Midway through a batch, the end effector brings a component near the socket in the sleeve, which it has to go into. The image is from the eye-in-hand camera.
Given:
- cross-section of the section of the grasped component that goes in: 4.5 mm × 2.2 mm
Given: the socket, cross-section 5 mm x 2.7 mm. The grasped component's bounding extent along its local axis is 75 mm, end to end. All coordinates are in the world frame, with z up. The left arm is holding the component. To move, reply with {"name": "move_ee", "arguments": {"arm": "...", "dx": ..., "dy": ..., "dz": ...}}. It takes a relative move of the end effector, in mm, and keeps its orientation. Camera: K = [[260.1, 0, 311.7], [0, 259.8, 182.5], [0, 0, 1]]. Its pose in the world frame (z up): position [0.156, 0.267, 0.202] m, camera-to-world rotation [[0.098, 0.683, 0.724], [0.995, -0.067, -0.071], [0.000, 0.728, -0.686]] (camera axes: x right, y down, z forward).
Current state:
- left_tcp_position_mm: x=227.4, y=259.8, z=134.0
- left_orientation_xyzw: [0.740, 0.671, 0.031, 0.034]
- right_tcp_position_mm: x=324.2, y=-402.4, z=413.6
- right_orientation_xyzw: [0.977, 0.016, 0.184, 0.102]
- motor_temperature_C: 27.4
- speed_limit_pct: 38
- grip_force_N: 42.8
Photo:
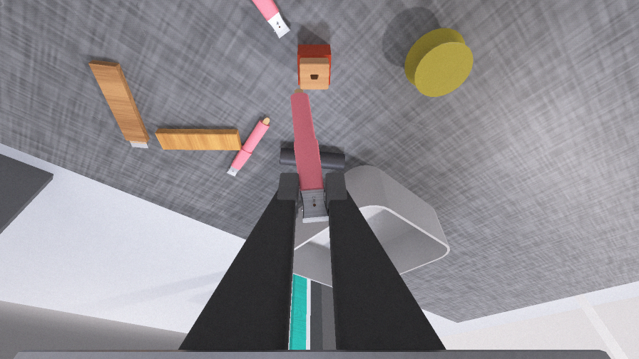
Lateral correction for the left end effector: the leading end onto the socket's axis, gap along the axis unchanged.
{"name": "move_ee", "arguments": {"arm": "left", "dx": 3.6, "dy": 7.9, "dz": 0.3}}

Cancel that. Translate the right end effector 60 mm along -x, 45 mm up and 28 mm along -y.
{"name": "move_ee", "arguments": {"arm": "right", "dx": -60.0, "dy": -28.0, "dz": 45.0}}
